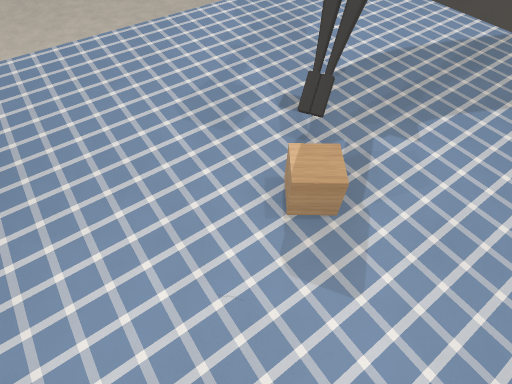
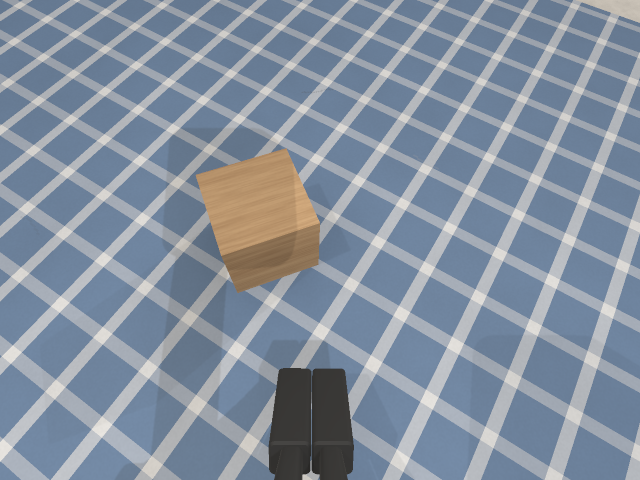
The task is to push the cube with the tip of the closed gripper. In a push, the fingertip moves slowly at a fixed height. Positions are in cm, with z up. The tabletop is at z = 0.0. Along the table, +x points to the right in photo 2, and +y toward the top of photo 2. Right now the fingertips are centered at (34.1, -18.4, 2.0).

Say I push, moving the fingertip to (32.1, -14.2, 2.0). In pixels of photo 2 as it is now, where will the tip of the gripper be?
(250, 241)

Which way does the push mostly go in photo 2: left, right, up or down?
up

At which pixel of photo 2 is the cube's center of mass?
(261, 222)

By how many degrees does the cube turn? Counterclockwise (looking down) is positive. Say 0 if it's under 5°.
-22

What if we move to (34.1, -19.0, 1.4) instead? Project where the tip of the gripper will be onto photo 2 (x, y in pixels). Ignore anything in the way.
(311, 409)
